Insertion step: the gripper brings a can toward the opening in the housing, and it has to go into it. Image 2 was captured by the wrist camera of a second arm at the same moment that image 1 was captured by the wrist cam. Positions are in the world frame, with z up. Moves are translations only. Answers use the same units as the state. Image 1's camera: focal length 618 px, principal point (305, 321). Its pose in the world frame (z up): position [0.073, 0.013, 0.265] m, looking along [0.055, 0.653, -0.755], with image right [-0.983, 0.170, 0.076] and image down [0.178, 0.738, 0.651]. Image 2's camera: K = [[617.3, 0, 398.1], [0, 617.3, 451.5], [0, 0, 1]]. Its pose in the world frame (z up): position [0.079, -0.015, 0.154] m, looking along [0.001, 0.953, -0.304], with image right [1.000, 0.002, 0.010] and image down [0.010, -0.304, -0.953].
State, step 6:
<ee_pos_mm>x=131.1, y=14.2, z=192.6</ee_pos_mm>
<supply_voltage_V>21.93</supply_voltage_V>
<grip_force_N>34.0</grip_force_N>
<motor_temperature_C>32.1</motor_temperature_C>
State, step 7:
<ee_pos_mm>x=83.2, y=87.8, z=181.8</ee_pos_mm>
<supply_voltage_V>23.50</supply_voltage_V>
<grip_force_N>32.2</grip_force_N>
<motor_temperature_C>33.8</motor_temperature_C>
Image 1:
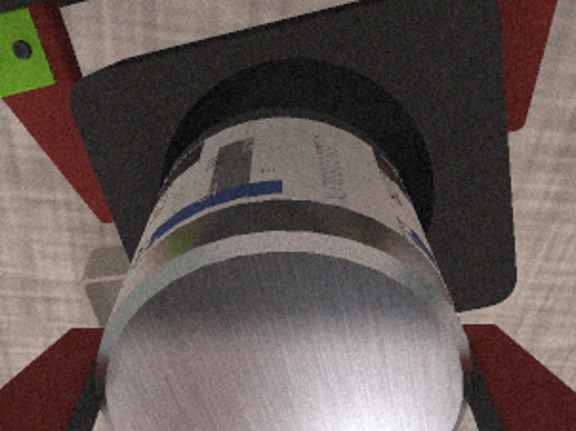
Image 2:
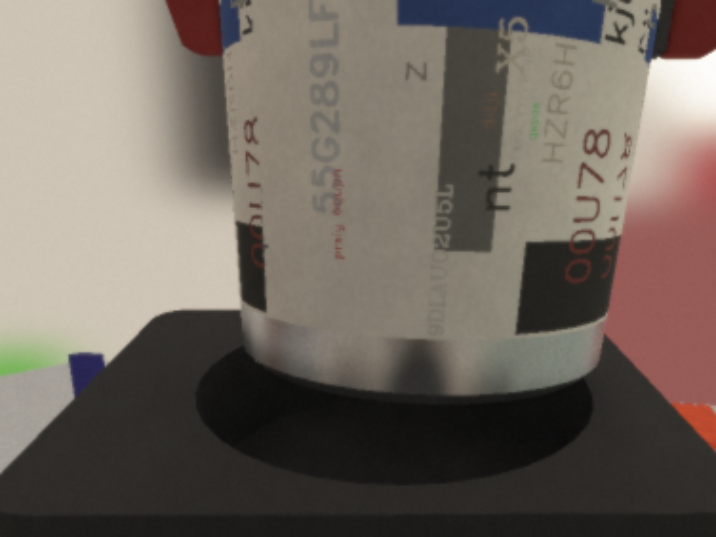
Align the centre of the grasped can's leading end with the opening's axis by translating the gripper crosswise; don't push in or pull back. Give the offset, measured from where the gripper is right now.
x=-4.2, y=-4.4, z=-0.9
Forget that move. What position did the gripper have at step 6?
x=131.1, y=14.2, z=192.6
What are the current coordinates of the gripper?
x=83.2, y=87.8, z=181.8
